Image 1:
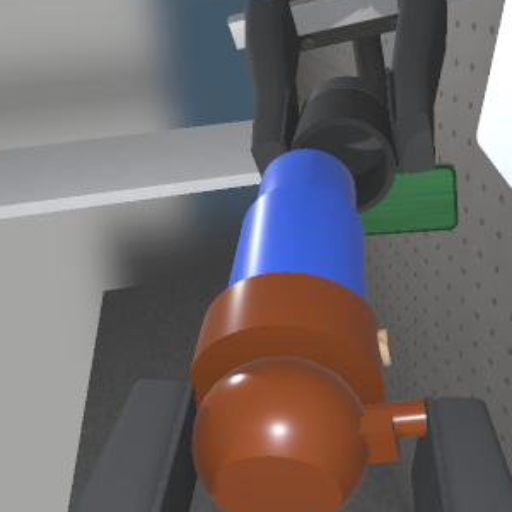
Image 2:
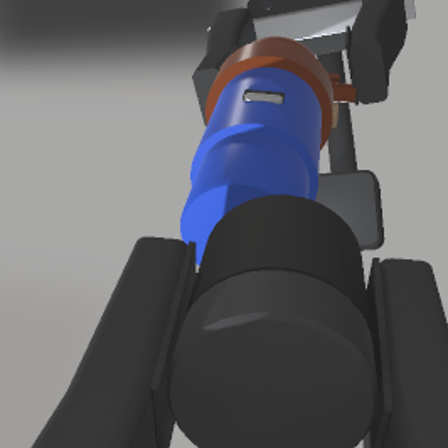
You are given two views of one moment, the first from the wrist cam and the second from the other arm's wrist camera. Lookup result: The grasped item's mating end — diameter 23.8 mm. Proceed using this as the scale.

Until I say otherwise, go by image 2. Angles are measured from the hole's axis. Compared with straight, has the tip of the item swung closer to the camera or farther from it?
farther
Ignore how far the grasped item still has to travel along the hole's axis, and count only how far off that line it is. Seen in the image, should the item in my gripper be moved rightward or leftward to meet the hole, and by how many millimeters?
Rightward, 8.2 mm
